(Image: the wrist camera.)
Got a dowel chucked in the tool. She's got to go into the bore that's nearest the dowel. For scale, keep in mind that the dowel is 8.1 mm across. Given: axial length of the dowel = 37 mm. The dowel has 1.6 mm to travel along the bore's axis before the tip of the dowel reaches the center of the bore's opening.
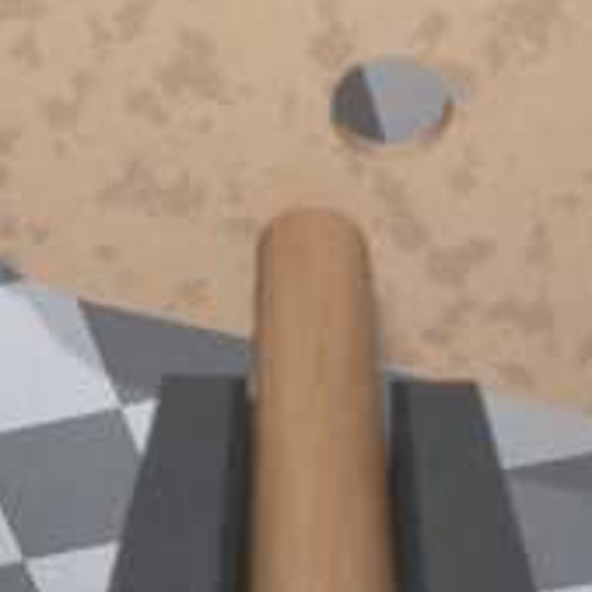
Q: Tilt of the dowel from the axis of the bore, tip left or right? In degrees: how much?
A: Left, 0.8 degrees
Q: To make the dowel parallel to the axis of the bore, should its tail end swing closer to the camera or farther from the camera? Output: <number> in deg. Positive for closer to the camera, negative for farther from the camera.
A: 3.0
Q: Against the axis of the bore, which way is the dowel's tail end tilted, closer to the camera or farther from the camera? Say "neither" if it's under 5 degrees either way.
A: neither
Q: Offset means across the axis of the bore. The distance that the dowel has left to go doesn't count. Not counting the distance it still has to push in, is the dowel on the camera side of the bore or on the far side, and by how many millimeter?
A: On the far side, 11 mm.
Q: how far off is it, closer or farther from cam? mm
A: farther, 11 mm
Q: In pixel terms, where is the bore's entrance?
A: [390, 109]
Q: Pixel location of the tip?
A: [312, 253]
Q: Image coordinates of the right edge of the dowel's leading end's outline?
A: [368, 251]
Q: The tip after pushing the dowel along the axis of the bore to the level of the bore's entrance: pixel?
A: [312, 239]
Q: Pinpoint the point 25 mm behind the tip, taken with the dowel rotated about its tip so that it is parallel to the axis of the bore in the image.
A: [312, 538]
